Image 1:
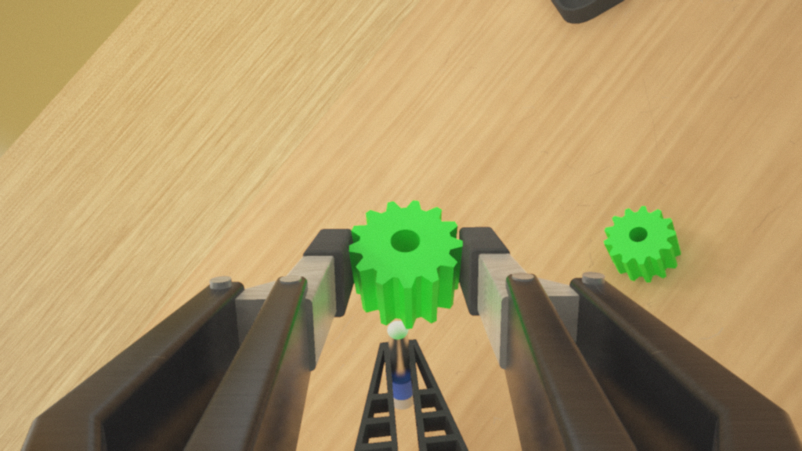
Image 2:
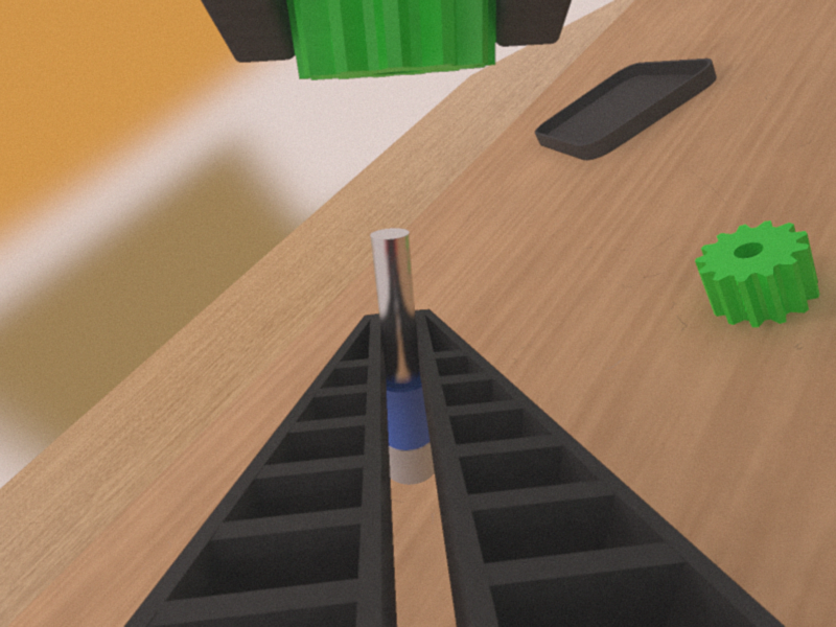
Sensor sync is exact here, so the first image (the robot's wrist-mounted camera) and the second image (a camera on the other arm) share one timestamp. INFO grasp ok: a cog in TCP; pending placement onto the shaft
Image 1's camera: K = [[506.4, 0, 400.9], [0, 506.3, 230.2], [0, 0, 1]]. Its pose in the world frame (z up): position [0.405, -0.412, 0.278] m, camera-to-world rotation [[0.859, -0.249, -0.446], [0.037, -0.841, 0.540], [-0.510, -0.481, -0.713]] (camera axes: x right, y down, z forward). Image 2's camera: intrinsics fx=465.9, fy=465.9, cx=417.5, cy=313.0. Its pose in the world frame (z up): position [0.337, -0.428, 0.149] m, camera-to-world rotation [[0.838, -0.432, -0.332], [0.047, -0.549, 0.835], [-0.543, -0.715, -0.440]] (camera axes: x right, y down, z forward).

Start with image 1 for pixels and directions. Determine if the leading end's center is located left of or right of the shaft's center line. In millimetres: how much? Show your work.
Leading end at [406, 283], shaft at [397, 329]
Gap along the axis ≈ 29.2 mm
Pushed straight on, it lands at [408, 327]
Its miss has a component of 10.6 px right
Scale that way ≈ 2.6 px/mm
Offset = 10.6 / 2.6 = 4.1 mm
Answer: right, 4.1 mm
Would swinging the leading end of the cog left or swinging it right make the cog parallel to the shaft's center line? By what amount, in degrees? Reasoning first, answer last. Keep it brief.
Leading end at [406, 283]
20 mm back along its center line: [405, 247]
If it were straight, that would be at [405, 247]
The difference has a component of 0.0 px right
At about 3.21 px/mm, that's 0.0 / 3.21 = 0.0 mm
Its tail end leans asin(0.0 / 20) = 0° that way
Answer: 0 degrees
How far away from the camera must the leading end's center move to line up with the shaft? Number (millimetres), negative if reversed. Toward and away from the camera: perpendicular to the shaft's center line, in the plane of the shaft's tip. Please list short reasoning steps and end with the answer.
Image 1: leading end at [406, 283], shaft at [397, 329]
Image 2: leading end at [397, 72], shaft at [389, 233]
Let g be the gap along the axis, d the offset away from image 1's camera, and s the offset to the right in image 1
s ≈ 4.1 mm
In image 1 it looks 15.2 mm out along the axis: 0.5 g + 0.87 d - 0.02 s = 15.2
In image 2 it looks 28.4 mm out along the axis: 0.97 g + 0.26 d - 0.01 s = 28.4
Solving: g = 29.1 mm, d = 0.8 mm
Answer: -0.8
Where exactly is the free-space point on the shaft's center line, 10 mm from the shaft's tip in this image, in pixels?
[396, 316]
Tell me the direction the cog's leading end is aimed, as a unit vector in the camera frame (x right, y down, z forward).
[0.03, 0.65, 0.76]
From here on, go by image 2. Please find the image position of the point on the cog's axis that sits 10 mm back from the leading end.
[392, 7]
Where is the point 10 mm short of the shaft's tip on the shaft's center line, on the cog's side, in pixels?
[385, 183]
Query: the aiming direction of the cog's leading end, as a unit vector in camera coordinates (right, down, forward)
[0.07, 0.90, 0.43]
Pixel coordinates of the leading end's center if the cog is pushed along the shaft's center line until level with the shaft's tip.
[409, 231]
